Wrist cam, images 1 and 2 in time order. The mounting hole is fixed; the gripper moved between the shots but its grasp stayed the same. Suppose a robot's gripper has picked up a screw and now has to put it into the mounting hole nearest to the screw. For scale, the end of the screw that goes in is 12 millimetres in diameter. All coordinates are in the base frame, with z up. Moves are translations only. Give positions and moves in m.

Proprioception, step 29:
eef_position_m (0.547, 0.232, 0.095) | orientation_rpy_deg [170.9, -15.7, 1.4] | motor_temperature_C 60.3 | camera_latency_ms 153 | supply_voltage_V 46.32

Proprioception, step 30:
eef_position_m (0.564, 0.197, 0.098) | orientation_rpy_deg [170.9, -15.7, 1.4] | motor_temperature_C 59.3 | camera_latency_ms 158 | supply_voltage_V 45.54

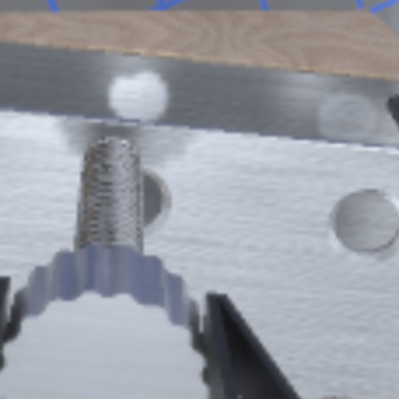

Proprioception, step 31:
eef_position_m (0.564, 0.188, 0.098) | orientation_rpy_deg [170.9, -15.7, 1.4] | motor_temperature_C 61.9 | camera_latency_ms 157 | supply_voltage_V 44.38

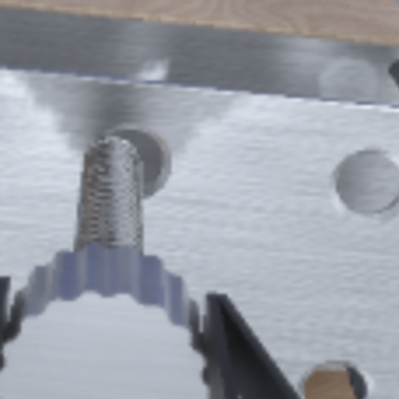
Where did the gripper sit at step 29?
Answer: (0.547, 0.232, 0.095)
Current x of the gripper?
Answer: 0.564 m
